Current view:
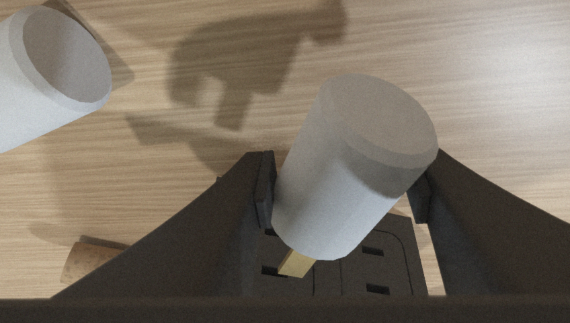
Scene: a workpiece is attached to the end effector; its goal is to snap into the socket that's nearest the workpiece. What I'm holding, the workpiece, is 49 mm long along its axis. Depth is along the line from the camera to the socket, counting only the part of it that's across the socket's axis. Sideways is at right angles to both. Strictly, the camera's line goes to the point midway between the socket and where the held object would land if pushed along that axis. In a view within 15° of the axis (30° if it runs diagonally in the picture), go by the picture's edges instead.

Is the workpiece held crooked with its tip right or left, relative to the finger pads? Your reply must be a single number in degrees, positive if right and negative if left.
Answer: -25

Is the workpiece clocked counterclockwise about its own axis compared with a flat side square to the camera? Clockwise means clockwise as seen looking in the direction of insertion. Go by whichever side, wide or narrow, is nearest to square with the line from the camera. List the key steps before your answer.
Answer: Across its tip, its midline runs from (278, 248) to (301, 253)
Square to the camera, that would run from (280, 243) to (300, 257)
So it's rolled about 28° counterclockwise
Answer: Yes

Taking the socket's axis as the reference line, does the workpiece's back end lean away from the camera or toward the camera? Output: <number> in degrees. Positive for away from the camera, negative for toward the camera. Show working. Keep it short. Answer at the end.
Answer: If it were straight, the workpiece would be seen about 33° from end-on
It's seen about 35° from end-on
Its back end leans 35 - 33 = 2° away from the camera, so its tip points toward the camera
Answer: 2

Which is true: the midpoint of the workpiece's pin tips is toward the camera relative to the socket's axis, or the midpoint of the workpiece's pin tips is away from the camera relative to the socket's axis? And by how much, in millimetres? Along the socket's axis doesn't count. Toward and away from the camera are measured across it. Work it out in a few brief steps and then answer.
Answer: Tip at (290, 250), socket at (275, 251)
Gap along the axis ≈ 13.3 mm
Pushed straight in, it lands at (275, 272)
Its miss has a component of 18.2 px toward the camera
Scale that way ≈ 3.07 px/mm
Offset = 18.2 / 3.07 = 5.9 mm
Answer: 5.9 mm toward
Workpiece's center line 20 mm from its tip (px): (319, 206)
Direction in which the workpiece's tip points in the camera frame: [-0.32, 0.65, 0.69]
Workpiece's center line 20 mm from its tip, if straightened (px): (317, 207)
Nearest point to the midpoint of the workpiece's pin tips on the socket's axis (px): (289, 228)
